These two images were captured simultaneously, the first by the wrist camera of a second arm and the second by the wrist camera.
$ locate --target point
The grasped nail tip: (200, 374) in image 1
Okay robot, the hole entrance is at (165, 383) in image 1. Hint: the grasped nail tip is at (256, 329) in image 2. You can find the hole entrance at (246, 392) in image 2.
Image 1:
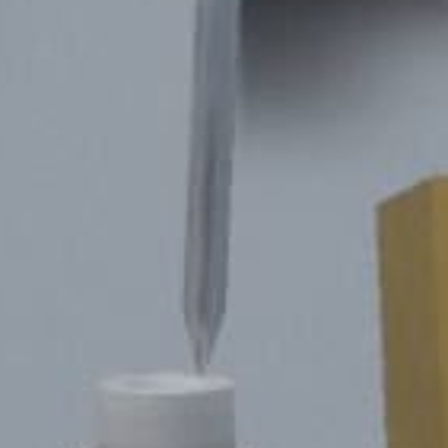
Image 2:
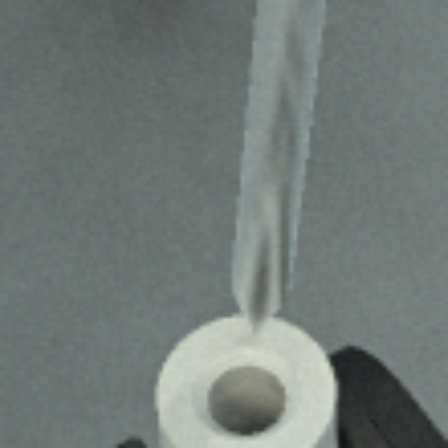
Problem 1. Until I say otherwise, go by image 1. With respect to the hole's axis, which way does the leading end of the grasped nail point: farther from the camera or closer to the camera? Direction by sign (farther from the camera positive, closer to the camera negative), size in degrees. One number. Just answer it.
5
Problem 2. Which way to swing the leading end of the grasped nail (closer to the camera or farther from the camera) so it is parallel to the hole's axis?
Closer
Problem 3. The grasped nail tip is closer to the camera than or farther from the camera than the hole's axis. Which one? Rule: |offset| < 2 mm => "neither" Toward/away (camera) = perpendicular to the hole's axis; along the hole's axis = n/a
Farther
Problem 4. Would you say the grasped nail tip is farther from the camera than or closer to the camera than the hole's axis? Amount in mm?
Farther, 4 mm
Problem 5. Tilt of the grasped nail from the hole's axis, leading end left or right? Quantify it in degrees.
Left, 3 deg
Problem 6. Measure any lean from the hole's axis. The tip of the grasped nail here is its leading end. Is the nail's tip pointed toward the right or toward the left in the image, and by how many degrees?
Toward the left, 3°
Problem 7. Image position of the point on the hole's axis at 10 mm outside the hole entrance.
(165, 272)
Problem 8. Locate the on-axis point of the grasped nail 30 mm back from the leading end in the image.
(215, 57)
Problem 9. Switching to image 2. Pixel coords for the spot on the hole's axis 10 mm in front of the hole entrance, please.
(240, 315)
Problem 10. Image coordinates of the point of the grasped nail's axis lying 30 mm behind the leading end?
(282, 89)
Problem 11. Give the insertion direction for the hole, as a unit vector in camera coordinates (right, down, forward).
[0.00, 0.70, 0.72]
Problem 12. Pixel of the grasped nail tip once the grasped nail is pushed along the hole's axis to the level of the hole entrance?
(256, 330)
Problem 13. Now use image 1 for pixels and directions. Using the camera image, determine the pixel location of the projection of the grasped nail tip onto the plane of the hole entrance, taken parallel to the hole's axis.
(200, 376)
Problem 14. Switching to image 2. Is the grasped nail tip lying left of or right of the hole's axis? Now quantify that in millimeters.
Right, 1 mm
